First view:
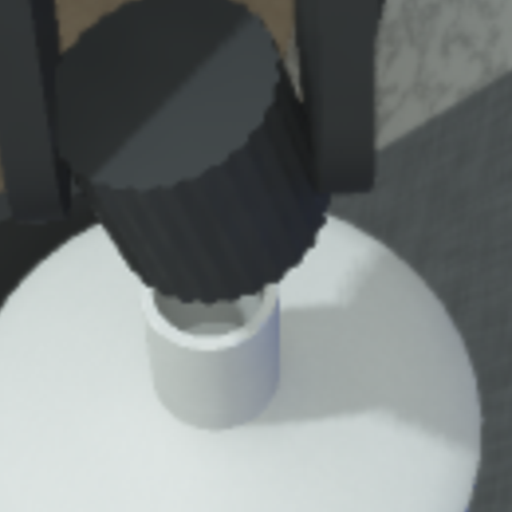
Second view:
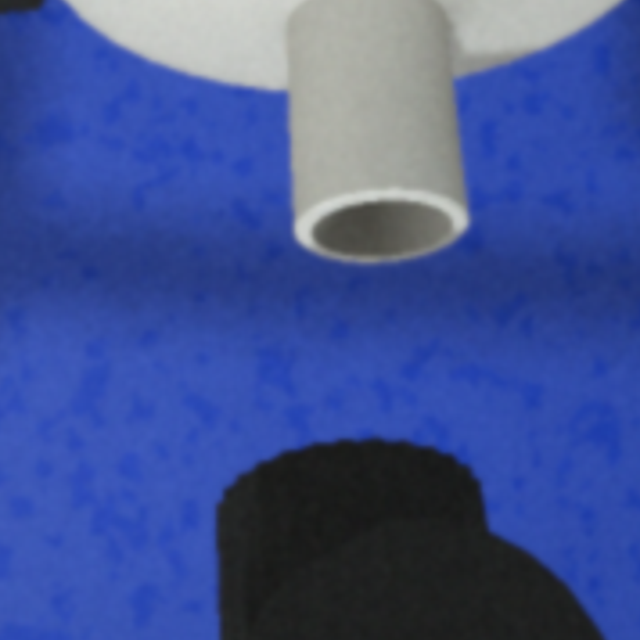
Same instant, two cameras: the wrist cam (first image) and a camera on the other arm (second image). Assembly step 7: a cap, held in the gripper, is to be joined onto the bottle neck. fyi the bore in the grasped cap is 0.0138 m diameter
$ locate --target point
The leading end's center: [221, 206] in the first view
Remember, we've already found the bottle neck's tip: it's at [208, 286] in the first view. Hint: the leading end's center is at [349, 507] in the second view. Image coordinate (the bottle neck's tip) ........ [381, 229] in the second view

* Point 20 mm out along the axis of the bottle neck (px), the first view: [198, 165]
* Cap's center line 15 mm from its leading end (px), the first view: [167, 101]
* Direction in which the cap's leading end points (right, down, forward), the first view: [0.32, 0.52, 0.79]
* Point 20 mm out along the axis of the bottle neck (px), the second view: [404, 511]
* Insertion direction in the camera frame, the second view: [-0.05, -0.84, 0.54]
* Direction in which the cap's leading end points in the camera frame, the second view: [-0.07, -0.69, 0.72]
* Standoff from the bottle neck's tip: 0.019 m
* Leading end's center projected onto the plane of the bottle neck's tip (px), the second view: [333, 240]
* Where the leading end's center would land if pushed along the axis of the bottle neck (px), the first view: [228, 319]
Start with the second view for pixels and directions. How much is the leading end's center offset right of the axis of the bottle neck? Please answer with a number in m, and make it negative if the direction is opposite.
-0.004
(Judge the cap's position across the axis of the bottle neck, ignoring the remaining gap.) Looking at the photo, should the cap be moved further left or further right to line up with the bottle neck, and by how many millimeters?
Further right, 4 mm
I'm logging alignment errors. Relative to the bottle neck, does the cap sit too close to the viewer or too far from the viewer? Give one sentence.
It sits too far from the viewer.
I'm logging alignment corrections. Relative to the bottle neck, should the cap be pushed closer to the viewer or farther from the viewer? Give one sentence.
It should be pushed closer to the viewer.
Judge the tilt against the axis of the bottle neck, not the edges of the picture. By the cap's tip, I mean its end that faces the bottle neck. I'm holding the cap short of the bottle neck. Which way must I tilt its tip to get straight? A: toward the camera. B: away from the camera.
A
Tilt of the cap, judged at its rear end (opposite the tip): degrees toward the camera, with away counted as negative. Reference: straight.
13°
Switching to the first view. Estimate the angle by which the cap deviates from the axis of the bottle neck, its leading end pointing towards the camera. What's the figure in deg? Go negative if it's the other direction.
1
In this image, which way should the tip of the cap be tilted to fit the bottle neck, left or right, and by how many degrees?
Left, 14 degrees
